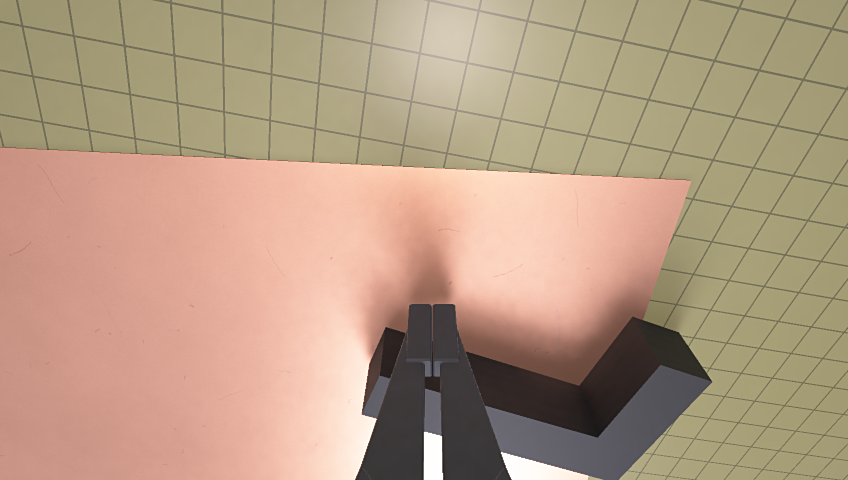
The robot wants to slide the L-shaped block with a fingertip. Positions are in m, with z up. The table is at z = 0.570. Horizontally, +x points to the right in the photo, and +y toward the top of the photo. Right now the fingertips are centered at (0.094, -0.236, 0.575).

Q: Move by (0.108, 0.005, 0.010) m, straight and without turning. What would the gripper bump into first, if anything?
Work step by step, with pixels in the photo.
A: Path of the gripper's tip: (432, 311) to (778, 322)
Height above the table: 0.005 m to 0.015 m
Nothing is in the way.
Answer: Nothing

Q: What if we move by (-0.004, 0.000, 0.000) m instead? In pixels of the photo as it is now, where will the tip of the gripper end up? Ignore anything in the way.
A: (420, 311)
